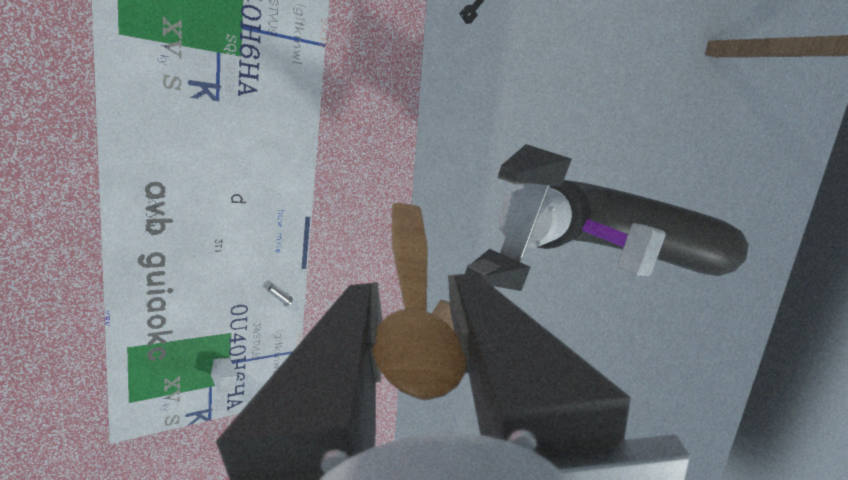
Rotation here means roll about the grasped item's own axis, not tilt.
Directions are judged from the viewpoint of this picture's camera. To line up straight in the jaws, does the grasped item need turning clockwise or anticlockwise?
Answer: Anticlockwise
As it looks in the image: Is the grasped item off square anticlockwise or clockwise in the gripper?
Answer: Clockwise
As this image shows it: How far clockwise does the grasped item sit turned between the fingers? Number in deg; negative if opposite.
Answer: 14
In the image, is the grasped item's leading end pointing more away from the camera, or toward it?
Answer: Away
